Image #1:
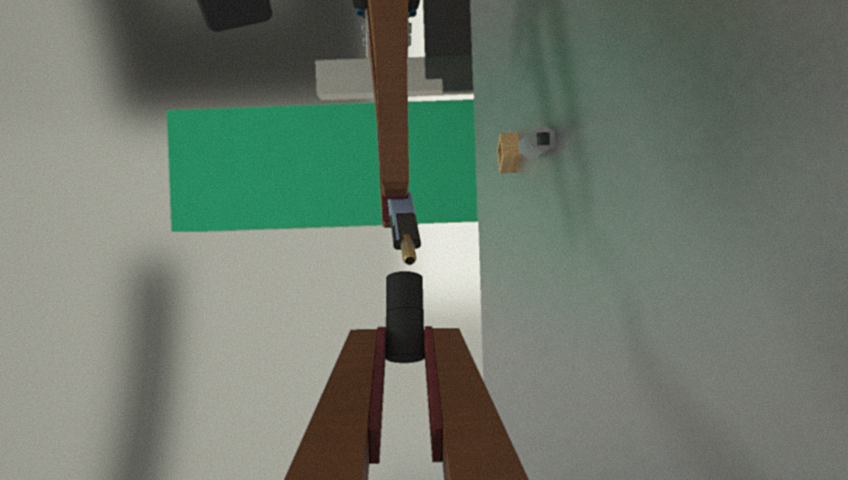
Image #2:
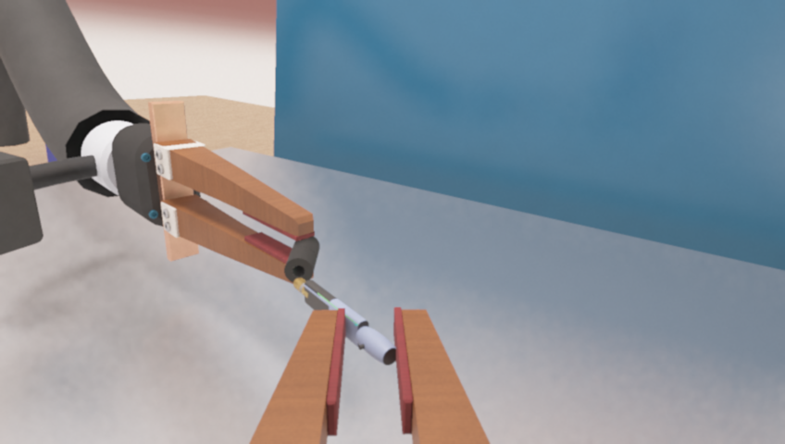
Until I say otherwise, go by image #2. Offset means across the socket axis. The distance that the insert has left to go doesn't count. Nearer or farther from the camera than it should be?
farther

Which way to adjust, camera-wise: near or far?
Near.

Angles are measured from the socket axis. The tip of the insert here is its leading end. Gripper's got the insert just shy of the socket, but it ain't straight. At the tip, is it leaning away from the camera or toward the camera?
Away

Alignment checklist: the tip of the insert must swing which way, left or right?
right

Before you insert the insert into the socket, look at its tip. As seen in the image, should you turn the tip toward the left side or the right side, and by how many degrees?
The right side, 31 degrees

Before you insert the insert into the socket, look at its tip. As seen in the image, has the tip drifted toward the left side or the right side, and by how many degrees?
The left side, 31 degrees

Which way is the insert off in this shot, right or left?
It's off to the right.

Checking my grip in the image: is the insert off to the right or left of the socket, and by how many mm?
Right, 1 mm
